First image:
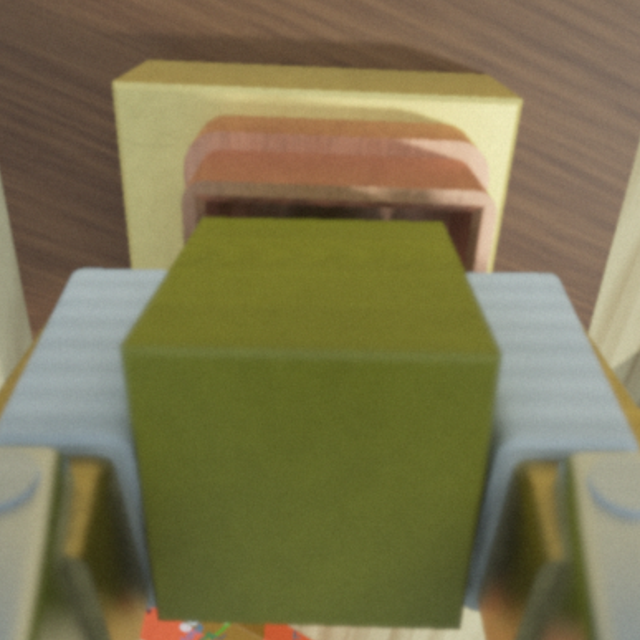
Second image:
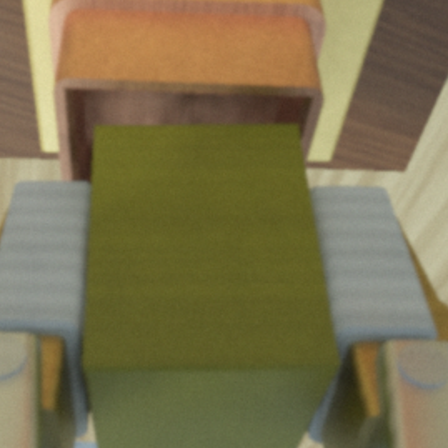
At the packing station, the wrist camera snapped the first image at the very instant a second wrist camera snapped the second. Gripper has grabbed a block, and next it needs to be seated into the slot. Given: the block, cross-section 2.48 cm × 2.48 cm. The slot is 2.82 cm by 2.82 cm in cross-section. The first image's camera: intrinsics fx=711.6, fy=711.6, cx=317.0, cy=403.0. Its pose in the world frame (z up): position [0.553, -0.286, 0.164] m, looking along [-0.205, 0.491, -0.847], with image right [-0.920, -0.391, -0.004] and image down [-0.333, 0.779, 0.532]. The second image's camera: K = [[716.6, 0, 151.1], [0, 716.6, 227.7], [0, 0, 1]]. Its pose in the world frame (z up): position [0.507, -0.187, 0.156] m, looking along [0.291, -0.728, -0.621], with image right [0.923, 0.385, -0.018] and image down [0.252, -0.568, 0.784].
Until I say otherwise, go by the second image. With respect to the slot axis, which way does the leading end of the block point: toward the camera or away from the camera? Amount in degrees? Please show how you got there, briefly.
If it were straight, the block would be seen about 48° from end-on
It's seen about 51° from end-on
Its rear end leans 51 - 48 = 3° away from the camera, so its leading end points toward the camera
=> Toward, 3°
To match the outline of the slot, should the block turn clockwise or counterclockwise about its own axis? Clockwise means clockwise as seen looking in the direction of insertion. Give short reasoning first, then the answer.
Across its leading end, its midline runs from [103, 186] to [279, 185]
Matched to the slot, that would run from [103, 184] to [279, 187]
So it's rolled about 2° counterclockwise
=> Clockwise
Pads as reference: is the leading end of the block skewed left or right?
Left
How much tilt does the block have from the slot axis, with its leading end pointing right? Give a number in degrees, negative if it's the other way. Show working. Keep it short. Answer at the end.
Leading end at [191, 186]
30 mm back along its center line: [202, 395]
If it were straight, that would be at [196, 389]
The difference has a component of 6.6 px right
At about 9.04 px/mm, that's 6.6 / 9.04 = 0.7 mm
Its rear end leans asin(0.7 / 30) = 1° that way, so its leading end points left
=> -1
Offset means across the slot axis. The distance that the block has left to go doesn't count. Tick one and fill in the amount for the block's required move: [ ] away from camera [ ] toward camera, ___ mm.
Toward camera, 0.9 mm
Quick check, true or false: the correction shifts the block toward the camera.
True
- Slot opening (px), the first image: [332, 330]
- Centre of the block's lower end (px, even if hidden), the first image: [320, 328]
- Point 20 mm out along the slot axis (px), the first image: [336, 429]
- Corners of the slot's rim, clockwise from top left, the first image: [203, 203], [474, 214], [439, 436], [214, 428]
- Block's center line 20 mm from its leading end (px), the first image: [314, 419]
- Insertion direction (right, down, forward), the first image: [0.00, -0.53, 0.85]
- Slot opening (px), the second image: [181, 176]
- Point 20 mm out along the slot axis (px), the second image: [182, 300]
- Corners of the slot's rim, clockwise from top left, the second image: [72, 93], [304, 101], [267, 242], [82, 236]
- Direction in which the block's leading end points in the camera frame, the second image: [-0.01, -0.81, 0.58]
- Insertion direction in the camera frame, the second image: [0.02, -0.78, 0.62]
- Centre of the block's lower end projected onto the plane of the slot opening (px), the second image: [191, 180]
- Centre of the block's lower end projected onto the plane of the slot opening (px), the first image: [320, 324]
